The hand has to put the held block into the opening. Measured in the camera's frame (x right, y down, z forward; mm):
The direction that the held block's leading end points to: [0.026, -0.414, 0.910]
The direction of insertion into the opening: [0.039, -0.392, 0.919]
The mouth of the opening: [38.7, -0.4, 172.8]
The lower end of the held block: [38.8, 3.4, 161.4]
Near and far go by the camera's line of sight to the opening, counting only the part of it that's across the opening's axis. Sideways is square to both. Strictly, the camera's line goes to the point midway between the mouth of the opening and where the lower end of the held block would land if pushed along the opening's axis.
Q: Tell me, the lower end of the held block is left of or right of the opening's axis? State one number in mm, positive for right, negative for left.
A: 0.9

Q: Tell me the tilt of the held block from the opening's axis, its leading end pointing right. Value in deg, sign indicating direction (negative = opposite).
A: 0

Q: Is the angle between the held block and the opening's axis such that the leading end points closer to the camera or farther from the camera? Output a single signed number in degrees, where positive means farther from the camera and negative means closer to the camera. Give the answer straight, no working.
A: -2

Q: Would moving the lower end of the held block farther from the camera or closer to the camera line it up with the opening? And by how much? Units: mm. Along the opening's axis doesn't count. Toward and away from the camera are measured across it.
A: Farther, 0.6 mm
